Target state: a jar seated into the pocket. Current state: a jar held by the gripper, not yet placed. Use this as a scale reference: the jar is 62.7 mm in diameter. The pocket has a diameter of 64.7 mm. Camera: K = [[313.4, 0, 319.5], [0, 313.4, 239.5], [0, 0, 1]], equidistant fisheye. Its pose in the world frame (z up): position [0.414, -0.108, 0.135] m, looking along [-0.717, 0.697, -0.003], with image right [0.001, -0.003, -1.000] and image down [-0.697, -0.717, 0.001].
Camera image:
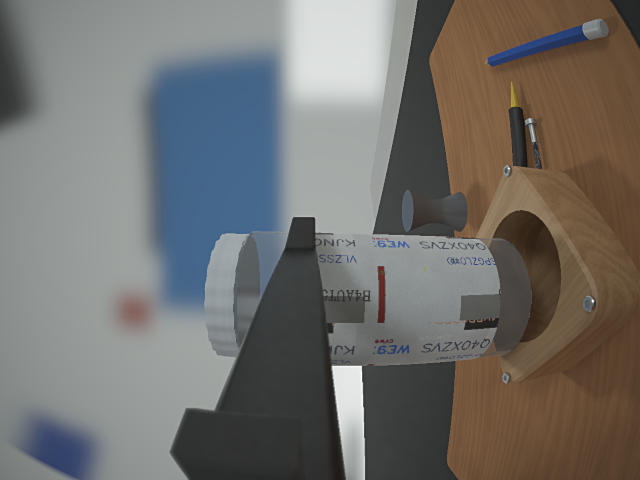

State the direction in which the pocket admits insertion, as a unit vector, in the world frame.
[0.00, 0.00, -1.00]

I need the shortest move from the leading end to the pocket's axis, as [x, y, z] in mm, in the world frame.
[20.2, -1.9, 0.0]

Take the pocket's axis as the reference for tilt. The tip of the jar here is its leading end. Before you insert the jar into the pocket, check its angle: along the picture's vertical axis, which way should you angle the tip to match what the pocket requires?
Up

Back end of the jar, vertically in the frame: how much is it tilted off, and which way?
1.6°, up

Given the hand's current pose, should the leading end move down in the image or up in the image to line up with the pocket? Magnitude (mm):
10 mm up

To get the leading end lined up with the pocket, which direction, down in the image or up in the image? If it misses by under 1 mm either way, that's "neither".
up

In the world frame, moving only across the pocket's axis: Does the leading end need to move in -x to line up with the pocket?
no

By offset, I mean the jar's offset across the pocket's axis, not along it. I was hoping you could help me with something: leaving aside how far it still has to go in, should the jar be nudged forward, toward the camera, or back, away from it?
forward

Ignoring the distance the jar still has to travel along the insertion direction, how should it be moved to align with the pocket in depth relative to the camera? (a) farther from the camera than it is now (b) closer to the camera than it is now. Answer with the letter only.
b

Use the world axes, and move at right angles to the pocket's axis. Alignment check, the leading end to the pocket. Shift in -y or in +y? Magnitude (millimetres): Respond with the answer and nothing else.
2 mm -y
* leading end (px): (498, 297)
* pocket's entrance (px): (517, 276)
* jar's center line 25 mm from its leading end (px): (458, 298)
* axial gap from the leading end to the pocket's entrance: 1 mm
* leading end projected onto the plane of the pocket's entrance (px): (500, 297)
